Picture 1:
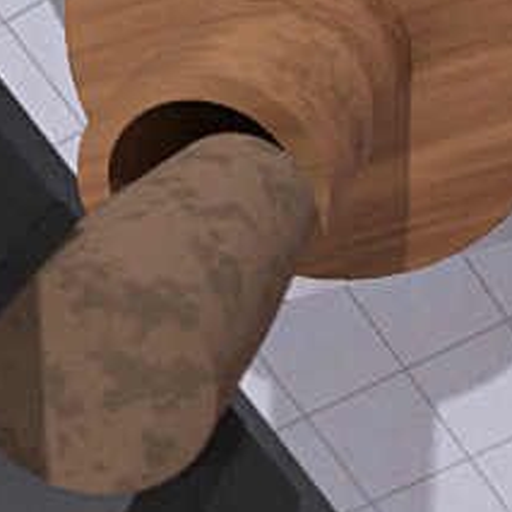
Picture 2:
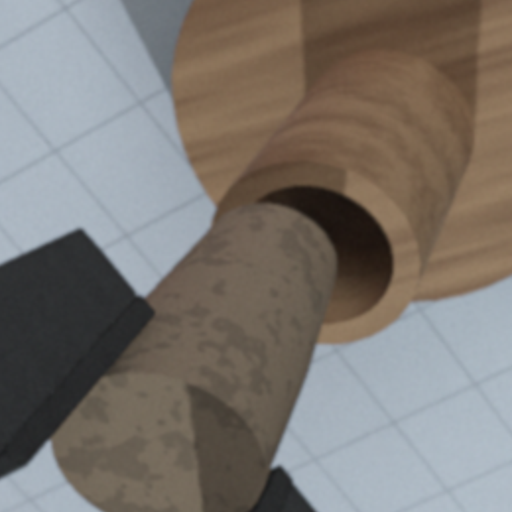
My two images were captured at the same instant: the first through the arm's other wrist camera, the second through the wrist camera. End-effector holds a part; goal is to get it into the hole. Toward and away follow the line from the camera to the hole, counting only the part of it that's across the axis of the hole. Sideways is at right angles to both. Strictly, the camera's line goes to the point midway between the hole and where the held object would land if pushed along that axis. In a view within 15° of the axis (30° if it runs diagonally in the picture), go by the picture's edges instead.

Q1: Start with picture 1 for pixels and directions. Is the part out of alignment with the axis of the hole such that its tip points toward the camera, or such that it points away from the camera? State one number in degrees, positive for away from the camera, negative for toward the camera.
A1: 2
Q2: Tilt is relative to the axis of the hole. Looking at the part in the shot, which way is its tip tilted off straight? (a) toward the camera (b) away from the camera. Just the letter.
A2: b
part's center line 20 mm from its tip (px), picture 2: [178, 422]
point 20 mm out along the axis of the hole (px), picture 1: [77, 345]
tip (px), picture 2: [271, 259]
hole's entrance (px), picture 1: [203, 186]
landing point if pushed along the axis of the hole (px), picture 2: [278, 249]
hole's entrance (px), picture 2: [315, 256]
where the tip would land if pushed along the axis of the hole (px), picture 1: [247, 195]
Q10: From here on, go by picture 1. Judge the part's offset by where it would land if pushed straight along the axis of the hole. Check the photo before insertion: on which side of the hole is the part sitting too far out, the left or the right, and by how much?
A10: The right, 2.6 mm
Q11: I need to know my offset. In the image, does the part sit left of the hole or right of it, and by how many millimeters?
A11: Right of it, 2.6 mm
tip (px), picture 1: [239, 205]
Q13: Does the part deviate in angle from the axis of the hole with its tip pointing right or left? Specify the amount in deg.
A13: right, 2°
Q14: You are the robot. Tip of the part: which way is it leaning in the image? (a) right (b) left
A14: a
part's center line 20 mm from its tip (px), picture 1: [115, 352]
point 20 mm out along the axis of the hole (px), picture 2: [228, 401]
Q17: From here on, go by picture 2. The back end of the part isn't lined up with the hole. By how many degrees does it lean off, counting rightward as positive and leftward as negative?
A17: +2°
